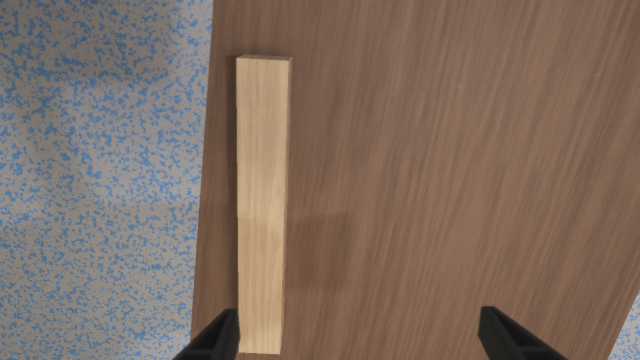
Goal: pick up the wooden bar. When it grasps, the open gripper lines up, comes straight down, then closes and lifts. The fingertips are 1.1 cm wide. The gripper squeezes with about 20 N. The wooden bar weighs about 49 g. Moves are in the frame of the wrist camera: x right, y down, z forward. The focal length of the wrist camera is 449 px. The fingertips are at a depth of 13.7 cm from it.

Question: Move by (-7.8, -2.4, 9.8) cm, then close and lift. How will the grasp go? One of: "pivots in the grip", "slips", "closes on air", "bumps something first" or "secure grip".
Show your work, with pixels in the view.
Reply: Open fingertips: (123, 218) and (262, 216)
Their height above the table: 1.2 cm
Way in: a finger hits the wooden bar at (261, 234).
Answer: bumps something first

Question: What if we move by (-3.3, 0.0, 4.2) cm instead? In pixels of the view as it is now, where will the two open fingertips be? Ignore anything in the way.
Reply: (175, 289) and (358, 288)

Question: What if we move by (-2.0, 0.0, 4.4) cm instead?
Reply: (208, 288) and (389, 286)
